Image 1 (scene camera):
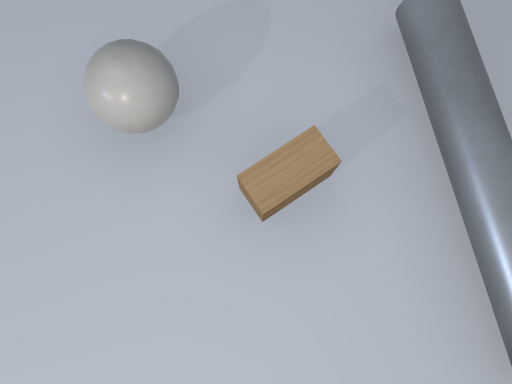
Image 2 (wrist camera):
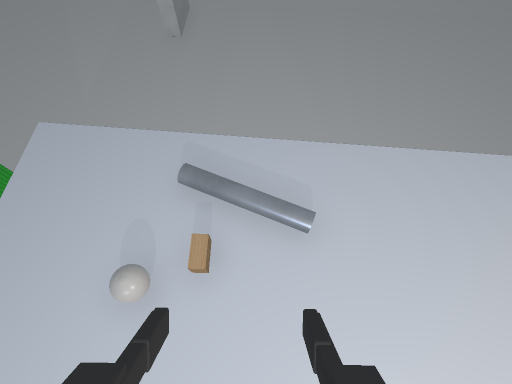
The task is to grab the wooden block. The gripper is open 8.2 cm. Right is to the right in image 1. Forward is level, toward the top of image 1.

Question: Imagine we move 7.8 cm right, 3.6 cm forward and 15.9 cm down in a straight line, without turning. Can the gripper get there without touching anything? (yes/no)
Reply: yes
